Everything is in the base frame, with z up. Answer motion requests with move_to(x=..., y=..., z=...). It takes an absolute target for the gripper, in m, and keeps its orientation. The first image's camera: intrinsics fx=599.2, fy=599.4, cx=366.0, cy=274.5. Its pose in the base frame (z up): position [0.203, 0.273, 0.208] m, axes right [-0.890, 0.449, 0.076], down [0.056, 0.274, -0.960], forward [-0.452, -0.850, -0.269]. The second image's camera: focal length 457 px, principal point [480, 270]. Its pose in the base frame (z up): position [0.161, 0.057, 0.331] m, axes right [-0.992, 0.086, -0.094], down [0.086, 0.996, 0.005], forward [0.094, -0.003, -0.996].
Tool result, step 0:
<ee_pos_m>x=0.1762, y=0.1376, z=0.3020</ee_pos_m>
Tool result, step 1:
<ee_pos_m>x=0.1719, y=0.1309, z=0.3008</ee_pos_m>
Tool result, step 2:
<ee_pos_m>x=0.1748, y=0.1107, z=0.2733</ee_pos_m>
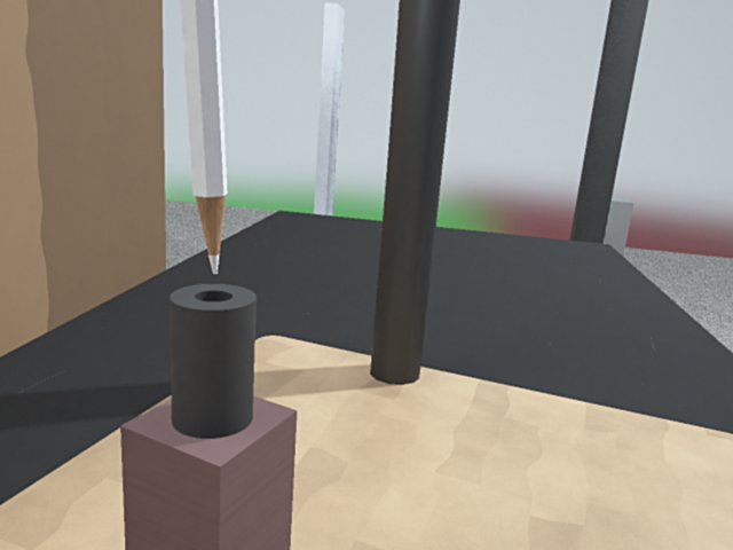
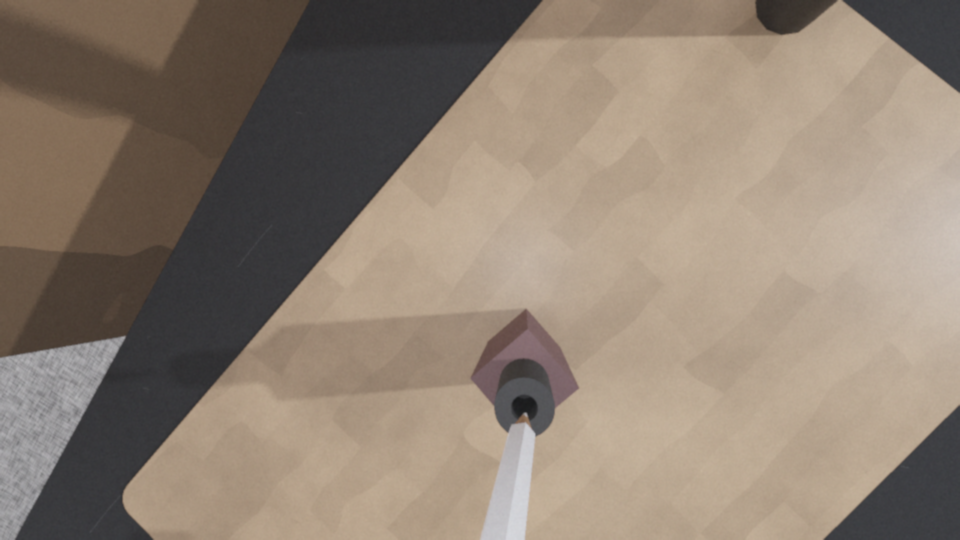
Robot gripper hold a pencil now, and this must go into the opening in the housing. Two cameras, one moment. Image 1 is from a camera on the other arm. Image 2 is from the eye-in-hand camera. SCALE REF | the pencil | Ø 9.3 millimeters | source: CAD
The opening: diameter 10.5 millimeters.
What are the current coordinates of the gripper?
x=0.1748, y=0.1107, z=0.2733
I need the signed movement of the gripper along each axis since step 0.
x=-0.0014, y=-0.0269, z=-0.0287
